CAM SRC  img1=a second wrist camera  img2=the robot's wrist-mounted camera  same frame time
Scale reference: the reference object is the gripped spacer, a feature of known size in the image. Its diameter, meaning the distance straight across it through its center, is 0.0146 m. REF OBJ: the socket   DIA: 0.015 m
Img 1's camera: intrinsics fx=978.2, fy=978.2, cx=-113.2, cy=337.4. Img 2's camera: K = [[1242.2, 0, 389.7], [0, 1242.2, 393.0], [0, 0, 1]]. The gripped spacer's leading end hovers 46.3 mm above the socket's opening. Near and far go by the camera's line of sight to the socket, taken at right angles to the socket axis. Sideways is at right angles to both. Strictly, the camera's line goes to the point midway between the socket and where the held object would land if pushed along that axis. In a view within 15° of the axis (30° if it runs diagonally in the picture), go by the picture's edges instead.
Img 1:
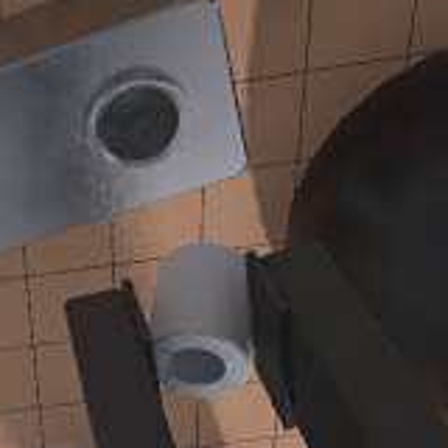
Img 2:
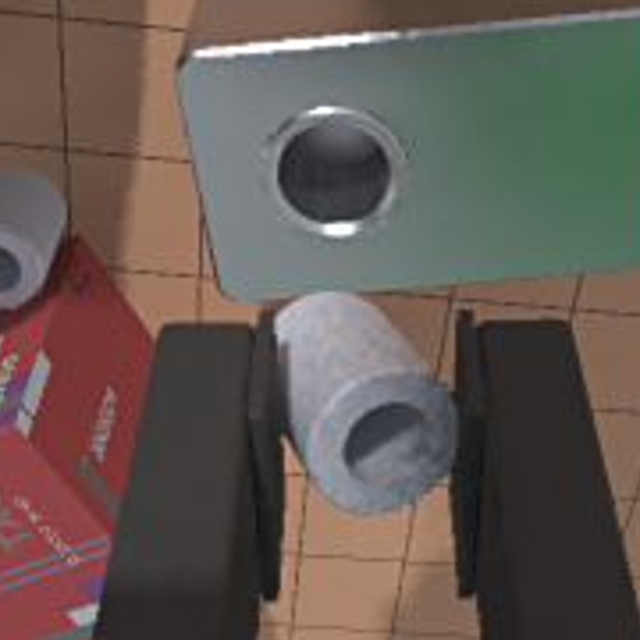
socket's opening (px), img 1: (139, 127)
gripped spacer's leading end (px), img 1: (205, 277)
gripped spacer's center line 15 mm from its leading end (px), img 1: (197, 351)
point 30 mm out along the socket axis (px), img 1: (176, 201)
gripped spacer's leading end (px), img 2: (324, 360)
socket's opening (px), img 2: (333, 178)
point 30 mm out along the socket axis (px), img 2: (330, 306)
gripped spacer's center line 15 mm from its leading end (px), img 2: (376, 429)
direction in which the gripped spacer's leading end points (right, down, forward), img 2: [-0.35, -0.43, 0.83]
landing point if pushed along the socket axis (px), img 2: (332, 146)
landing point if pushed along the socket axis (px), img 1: (143, 148)

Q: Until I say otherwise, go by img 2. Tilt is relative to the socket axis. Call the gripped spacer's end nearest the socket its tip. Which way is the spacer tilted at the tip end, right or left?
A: Left

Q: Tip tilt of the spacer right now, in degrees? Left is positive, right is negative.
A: +19°

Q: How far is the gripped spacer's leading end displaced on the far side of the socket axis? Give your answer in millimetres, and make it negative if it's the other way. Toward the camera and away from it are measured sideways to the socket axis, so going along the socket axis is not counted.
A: -5

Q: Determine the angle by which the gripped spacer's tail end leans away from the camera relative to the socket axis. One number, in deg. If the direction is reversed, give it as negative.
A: -12

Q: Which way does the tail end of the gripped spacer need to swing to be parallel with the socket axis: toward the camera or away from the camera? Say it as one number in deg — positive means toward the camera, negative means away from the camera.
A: -12

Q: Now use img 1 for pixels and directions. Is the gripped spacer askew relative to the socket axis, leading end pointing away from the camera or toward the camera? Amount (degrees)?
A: toward, 5°

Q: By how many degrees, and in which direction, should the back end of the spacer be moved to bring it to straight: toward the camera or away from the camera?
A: 5°, toward the camera
